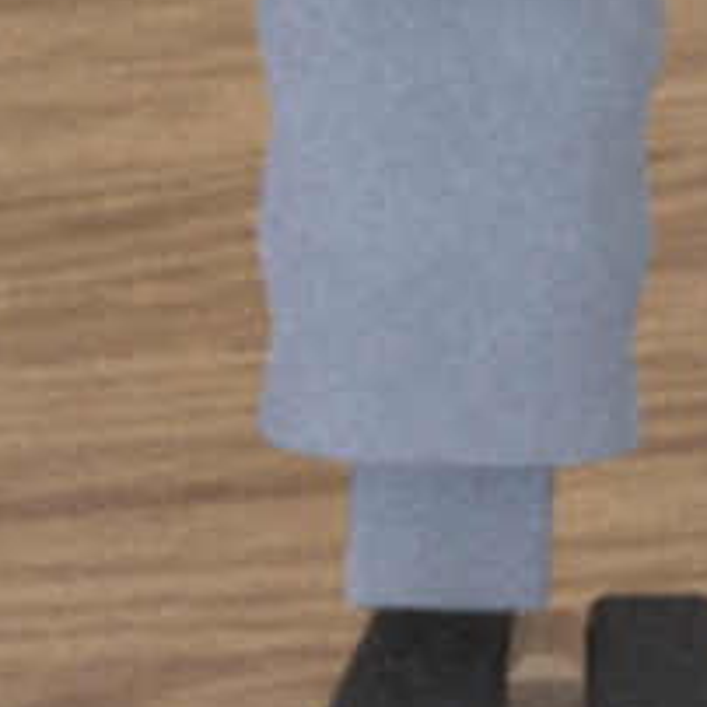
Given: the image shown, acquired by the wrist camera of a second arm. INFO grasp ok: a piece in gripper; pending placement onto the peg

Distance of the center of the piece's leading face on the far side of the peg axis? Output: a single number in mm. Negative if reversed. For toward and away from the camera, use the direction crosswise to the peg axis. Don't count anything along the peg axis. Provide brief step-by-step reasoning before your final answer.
Leading end at (446, 562), peg at (548, 631)
Gap along the axis ≈ 3.5 mm
Pushed straight on, it lands at (446, 615)
Its miss has a component of 15.9 px farther from the camera
Scale that way ≈ 5.33 px/mm
Offset = 15.9 / 5.33 = 3.0 mm
Answer: 3.0
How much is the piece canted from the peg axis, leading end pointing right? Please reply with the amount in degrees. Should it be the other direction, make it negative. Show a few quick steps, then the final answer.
Leading end at (446, 562)
30 mm back along its center line: (459, 66)
If it were straight, that would be at (442, 65)
The difference has a component of 17.2 px right
At about 17.49 px/mm, that's 17.2 / 17.49 = 1.0 mm
Its rear end leans asin(1.0 / 30) = 2° that way, so its leading end points left
Answer: -2
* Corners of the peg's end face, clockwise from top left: (531, 609), (567, 609), (565, 655), (527, 654)
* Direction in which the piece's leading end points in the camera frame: [-0.06, 0.94, 0.33]
